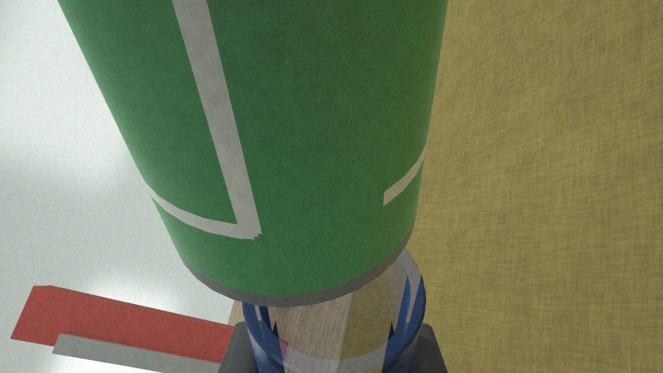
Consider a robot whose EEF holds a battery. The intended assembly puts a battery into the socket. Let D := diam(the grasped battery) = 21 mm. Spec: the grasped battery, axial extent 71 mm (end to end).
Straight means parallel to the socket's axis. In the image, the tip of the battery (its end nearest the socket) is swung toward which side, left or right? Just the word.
right
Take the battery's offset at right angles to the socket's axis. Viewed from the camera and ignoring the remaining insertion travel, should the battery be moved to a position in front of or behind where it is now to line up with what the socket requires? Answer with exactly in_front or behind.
behind
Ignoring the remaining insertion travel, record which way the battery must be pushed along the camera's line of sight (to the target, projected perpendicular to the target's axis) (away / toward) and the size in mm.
Away, 9 mm
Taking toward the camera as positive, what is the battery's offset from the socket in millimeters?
9 mm
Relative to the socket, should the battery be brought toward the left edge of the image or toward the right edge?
It should be brought toward the right edge.
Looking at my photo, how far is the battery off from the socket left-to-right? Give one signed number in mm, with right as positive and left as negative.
-4 mm
